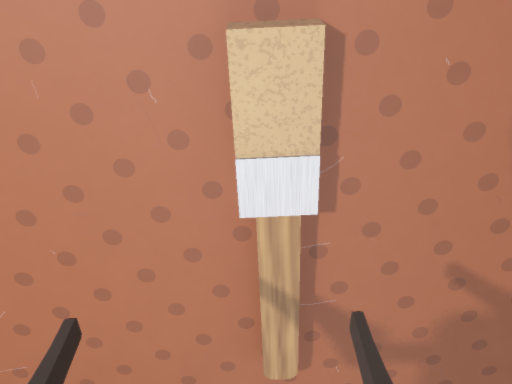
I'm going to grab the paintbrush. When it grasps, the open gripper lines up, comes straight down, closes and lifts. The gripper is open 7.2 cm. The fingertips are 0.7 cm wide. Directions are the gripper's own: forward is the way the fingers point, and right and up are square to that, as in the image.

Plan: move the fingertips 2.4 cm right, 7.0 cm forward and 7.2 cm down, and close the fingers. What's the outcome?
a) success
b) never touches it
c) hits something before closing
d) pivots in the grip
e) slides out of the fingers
a
